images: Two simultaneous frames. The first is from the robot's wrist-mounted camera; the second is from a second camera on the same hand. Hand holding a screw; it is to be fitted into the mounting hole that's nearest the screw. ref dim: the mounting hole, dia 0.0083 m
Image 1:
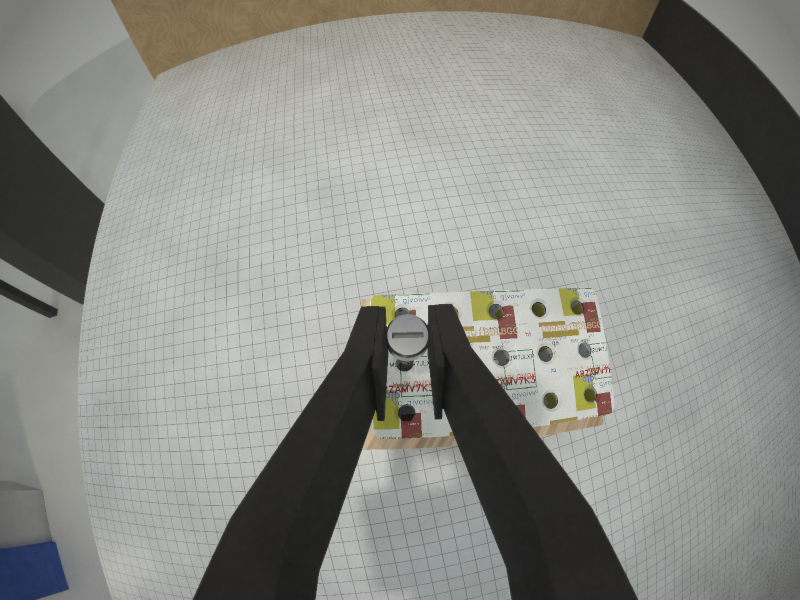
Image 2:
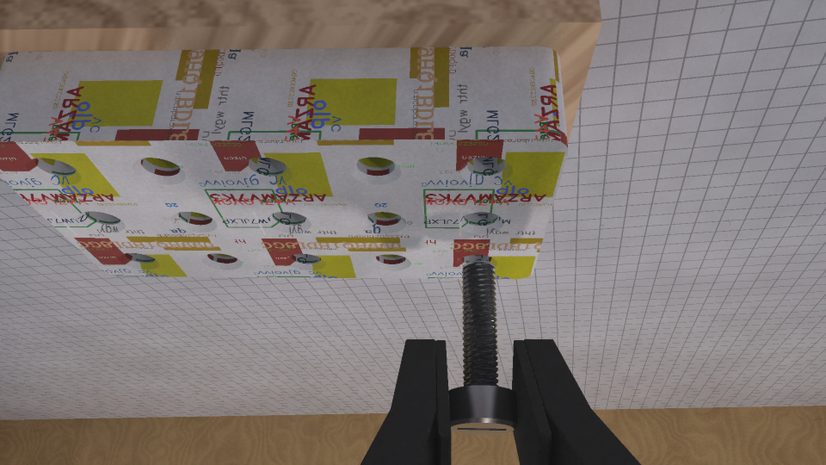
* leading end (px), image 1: [406, 356]
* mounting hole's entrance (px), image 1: [404, 362]
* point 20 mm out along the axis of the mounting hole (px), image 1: [404, 354]
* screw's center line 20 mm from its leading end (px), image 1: [407, 346]
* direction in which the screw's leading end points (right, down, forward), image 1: [0.01, 0.34, 0.94]
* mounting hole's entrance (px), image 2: [481, 223]
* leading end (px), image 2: [478, 266]
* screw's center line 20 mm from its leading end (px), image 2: [480, 348]
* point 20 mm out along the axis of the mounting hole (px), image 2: [482, 299]
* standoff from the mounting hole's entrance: 11.2 mm
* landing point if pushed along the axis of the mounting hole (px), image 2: [477, 224]
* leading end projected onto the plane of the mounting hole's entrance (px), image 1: [406, 360]
